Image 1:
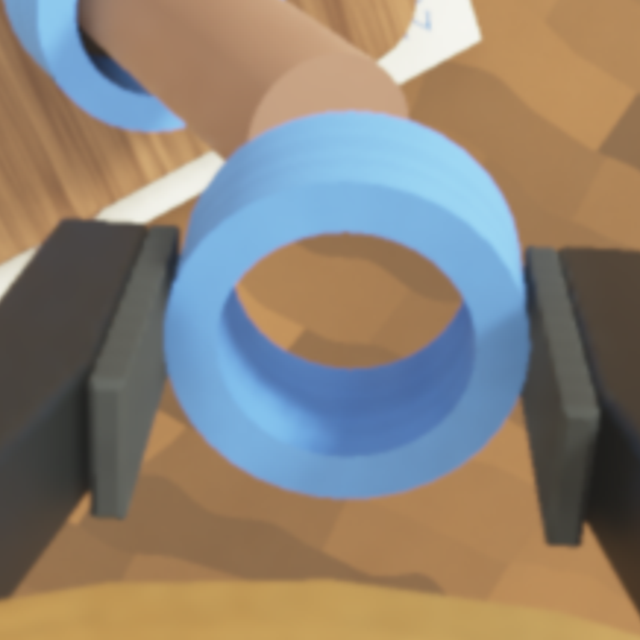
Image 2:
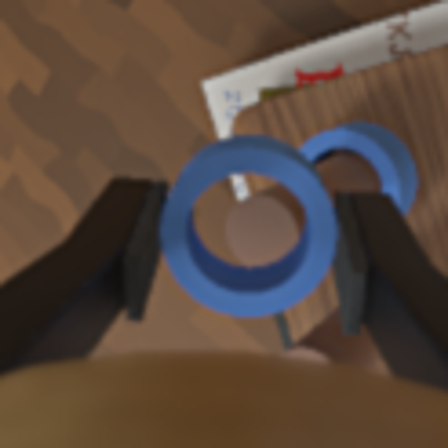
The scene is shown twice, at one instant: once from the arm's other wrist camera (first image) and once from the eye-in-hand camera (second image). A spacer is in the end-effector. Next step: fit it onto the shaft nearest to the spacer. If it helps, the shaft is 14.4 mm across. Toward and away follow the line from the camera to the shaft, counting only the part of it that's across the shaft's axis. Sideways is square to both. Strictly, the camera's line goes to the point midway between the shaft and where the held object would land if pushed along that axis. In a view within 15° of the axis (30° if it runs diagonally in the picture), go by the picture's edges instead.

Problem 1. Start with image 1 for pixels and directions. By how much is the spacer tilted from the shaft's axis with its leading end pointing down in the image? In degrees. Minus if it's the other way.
-20
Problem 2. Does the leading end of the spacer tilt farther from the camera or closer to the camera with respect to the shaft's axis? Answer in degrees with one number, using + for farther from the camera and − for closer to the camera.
19
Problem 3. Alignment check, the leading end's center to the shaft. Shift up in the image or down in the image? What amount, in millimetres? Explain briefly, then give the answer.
Leading end at (350, 266), shaft at (329, 138)
Gap along the axis ≈ 9.7 mm
Pushed straight on, it lands at (300, 220)
Its miss has a component of 80.6 px down in the image
Scale that way ≈ 12.25 px/mm
Offset = 80.6 / 12.25 = 6.6 mm
Final answer: up, 6.6 mm
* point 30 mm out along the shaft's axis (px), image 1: (517, 289)
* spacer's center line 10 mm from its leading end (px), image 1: (346, 328)
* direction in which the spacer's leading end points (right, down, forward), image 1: [0.05, -0.50, 0.86]
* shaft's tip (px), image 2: (261, 234)
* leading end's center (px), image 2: (249, 212)
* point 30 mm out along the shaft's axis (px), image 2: (168, 287)
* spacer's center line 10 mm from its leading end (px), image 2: (248, 229)
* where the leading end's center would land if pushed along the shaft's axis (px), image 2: (275, 199)
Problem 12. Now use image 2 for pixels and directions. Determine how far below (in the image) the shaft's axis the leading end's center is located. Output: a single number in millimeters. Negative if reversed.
-4.3
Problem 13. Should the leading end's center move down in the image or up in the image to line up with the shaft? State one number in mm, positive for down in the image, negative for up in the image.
4.3
